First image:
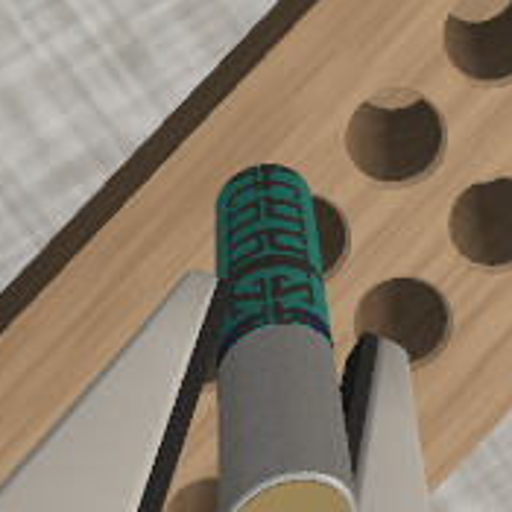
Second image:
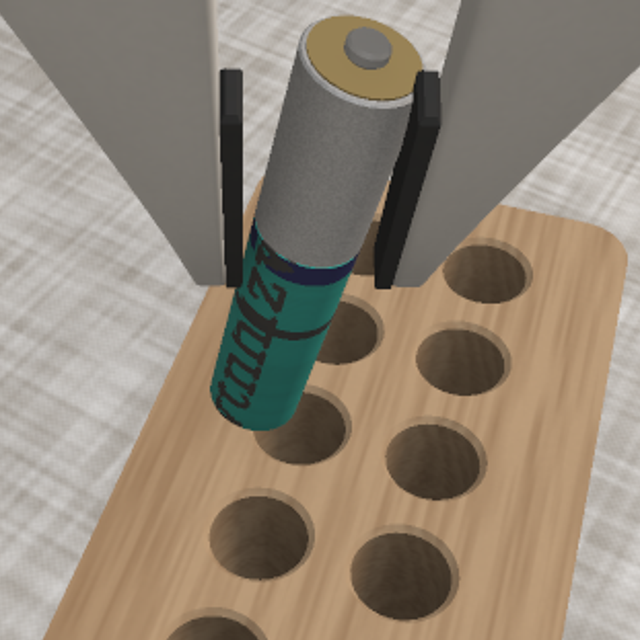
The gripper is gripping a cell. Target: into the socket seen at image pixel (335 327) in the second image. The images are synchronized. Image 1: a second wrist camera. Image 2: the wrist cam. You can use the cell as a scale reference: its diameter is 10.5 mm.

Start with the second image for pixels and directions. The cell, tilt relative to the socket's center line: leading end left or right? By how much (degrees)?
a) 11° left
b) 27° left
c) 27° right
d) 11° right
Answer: a
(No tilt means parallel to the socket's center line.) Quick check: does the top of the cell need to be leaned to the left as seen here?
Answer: Yes.
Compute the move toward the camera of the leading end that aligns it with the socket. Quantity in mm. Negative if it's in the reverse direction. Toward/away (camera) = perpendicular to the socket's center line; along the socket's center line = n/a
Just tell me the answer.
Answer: -12.8
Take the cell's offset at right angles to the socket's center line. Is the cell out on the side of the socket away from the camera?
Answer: No
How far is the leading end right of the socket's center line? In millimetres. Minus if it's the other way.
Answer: -9.4
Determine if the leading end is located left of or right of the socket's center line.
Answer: left
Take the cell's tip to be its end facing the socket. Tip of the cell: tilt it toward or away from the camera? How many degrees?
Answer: Toward, 3°
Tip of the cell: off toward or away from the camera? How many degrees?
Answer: Away, 3°
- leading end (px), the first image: (263, 203)
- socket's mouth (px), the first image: (393, 139)
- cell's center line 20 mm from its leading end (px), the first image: (273, 323)
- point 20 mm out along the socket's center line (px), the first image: (394, 222)
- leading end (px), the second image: (253, 396)
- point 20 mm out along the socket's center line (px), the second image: (350, 192)
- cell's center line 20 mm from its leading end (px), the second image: (293, 275)
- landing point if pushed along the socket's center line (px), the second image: (253, 402)
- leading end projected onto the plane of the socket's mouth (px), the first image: (264, 199)
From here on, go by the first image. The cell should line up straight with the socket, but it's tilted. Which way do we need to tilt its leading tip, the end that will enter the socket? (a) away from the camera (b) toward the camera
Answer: a
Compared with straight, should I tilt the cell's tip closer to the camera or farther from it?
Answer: Farther from the camera.
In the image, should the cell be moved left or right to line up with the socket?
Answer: Right
